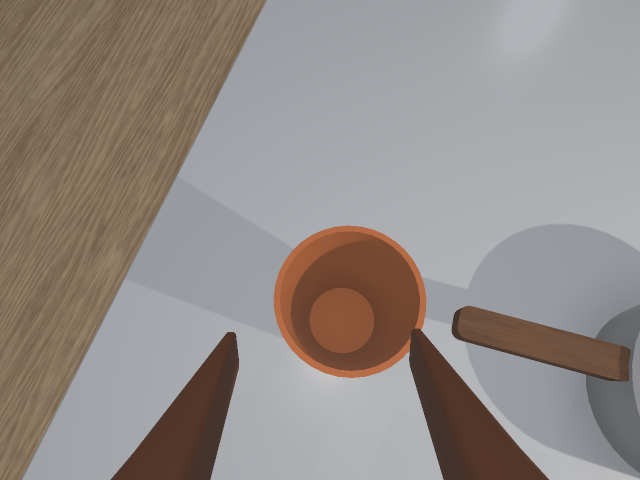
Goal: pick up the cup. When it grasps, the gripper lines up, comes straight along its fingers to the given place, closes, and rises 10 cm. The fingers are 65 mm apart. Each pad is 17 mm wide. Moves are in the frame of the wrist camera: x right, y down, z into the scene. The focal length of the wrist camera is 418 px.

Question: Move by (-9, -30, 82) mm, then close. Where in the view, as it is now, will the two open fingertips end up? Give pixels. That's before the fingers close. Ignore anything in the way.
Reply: (250, 259) and (364, 257)

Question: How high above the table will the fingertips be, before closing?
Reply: 107 mm

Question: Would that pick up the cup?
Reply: Yes

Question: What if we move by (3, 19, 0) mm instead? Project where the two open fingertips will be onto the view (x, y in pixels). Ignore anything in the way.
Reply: (246, 399) and (418, 396)

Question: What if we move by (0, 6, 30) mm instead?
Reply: (250, 345) and (395, 342)

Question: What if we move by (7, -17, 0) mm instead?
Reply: (255, 303) and (428, 300)

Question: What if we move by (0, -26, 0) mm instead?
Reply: (236, 280) and (408, 277)

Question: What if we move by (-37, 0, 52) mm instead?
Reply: (183, 321) and (313, 319)

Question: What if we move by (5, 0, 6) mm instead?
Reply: (253, 344) and (418, 341)
